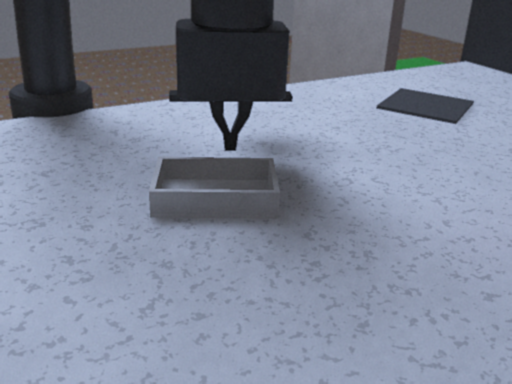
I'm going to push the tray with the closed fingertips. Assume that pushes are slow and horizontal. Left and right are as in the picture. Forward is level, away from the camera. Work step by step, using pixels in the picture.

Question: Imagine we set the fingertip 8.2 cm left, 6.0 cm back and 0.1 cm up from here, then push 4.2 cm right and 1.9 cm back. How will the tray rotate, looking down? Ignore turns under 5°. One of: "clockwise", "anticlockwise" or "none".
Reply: Center of mass: [215, 189]
Path: [126, 172] to [174, 184]
Looking along the push, its line passes 1.8 cm right of the center of mass.
Pushing on the right turns it counterclockwise.
Answer: anticlockwise
